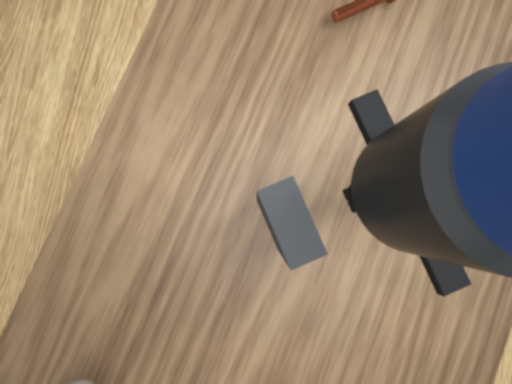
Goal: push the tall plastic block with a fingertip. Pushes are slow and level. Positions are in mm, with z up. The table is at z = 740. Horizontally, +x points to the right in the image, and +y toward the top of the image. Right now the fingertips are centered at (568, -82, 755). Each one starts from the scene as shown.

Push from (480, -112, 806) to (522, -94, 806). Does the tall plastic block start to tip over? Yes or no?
Yes

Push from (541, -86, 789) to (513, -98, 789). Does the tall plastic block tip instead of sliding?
Yes.

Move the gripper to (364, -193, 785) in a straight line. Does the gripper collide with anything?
Yes.
